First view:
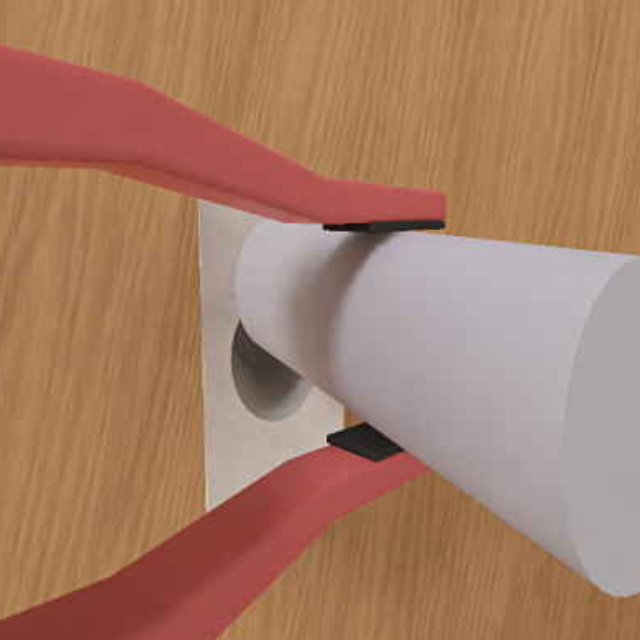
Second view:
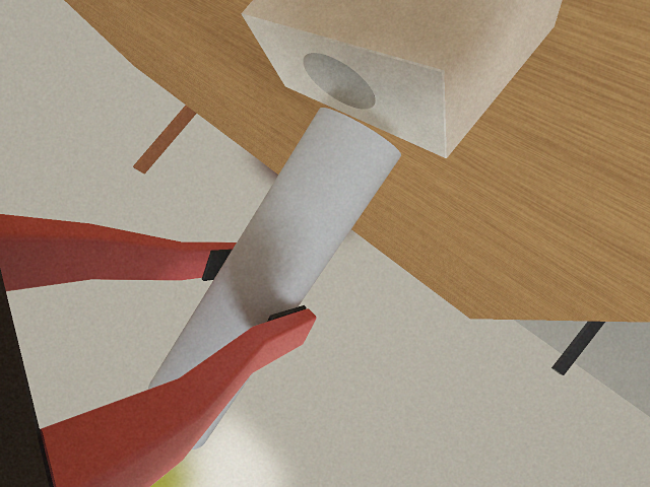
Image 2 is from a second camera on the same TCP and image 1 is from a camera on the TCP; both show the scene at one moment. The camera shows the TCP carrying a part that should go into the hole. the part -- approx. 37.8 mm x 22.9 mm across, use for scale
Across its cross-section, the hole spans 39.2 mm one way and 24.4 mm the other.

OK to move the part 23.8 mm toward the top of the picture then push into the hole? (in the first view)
Not yet. That move goes the wrong way. Tilt the part's tail end 11.8° to the left, pivoting on its tip. Shift the part 23.8 mm toward the bottom of the picture. Then push it straight in.
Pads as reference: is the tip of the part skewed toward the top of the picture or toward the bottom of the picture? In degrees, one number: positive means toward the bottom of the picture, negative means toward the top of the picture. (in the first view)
-0.9
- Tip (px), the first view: (279, 284)
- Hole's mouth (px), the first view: (275, 357)
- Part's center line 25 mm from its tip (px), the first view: (309, 296)
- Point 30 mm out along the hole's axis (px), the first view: (284, 383)
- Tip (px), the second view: (358, 132)
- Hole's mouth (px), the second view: (337, 82)
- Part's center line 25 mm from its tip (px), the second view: (319, 191)
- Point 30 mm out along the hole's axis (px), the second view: (289, 139)
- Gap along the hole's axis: 14.8 mm
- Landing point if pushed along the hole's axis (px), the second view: (384, 100)
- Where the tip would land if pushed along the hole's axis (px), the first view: (275, 278)
